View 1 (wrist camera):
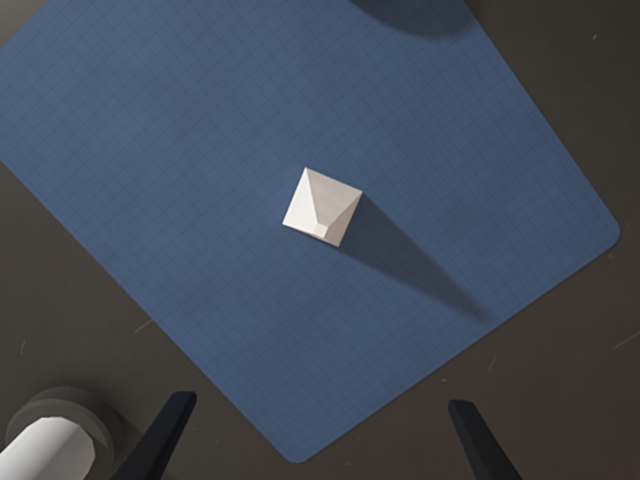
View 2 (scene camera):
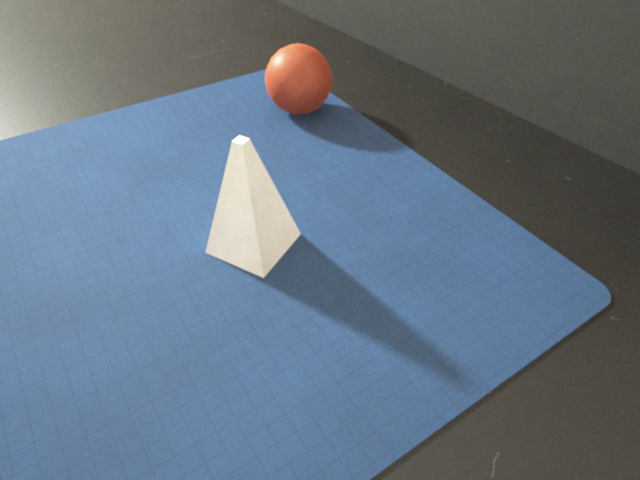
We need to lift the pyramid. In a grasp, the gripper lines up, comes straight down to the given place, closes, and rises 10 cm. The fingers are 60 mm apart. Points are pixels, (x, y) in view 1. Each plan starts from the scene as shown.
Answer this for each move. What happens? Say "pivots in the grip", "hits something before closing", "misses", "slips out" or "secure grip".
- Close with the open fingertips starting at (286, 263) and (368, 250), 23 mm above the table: misses
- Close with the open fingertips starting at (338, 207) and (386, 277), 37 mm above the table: hits something before closing
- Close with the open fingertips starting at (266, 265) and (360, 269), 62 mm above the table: misses
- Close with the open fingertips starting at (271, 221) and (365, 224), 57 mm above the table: secure grip
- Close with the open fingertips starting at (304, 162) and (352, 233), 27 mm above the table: slips out
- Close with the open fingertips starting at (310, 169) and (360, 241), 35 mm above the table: slips out
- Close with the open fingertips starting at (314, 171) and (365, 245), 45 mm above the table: slips out
